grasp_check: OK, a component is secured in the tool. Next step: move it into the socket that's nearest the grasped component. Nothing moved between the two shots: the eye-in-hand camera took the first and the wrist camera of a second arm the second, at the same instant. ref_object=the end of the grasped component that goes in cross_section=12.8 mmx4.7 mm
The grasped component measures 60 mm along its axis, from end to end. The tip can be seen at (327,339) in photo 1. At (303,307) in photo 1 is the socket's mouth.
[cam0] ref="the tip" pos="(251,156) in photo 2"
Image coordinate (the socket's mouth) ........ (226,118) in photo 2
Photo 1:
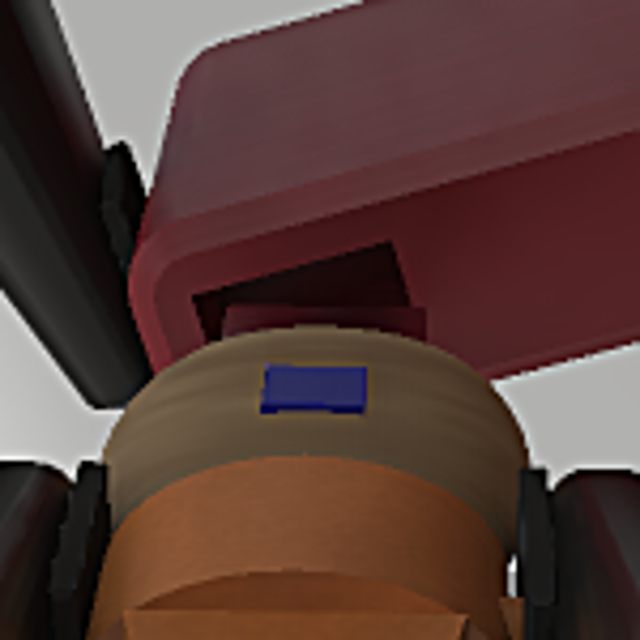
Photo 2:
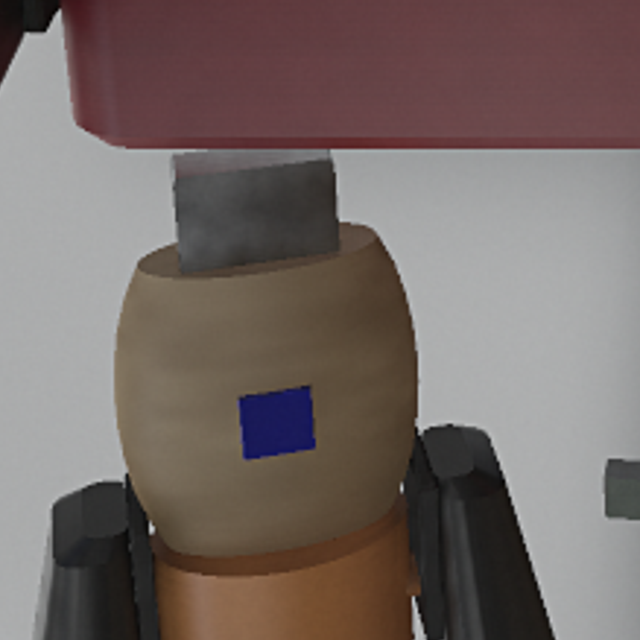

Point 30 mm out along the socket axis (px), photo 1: (282,497)
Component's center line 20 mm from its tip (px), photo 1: (316,465)
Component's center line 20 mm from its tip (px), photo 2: (268,370)
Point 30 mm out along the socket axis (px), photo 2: (254,440)
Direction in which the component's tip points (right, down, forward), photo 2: [0.00, -0.94, -0.34]
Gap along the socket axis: 4 mm
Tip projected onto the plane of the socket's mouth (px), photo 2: (247,112)
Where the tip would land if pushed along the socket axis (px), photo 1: (329,317)
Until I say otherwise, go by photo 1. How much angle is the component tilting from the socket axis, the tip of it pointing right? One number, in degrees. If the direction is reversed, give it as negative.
0.0
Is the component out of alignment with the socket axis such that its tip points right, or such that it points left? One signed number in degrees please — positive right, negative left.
0.0
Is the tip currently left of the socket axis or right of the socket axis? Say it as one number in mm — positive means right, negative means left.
2
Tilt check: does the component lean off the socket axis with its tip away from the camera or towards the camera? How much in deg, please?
0.0 degrees
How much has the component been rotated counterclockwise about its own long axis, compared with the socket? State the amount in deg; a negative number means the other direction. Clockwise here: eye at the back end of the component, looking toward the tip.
-17.0
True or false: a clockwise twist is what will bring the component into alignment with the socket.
False
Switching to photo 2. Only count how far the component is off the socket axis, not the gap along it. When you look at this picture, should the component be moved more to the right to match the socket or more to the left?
left
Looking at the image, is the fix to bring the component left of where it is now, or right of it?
The fix is to bring it left.
